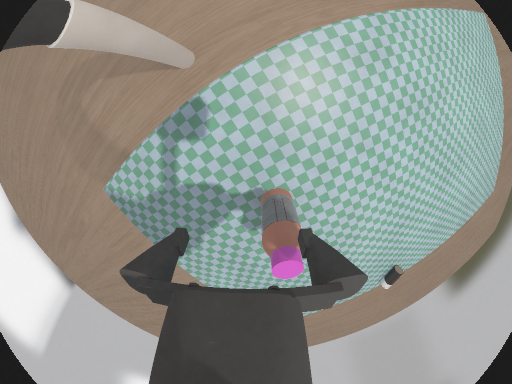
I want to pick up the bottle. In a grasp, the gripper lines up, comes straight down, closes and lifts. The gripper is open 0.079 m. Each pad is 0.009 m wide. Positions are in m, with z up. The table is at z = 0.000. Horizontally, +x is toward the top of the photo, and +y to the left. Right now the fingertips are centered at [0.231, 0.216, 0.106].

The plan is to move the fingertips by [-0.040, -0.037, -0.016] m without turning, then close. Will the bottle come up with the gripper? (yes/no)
yes

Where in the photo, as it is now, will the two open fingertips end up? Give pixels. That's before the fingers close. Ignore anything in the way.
[242, 255] and [326, 251]

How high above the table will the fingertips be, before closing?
0.091 m
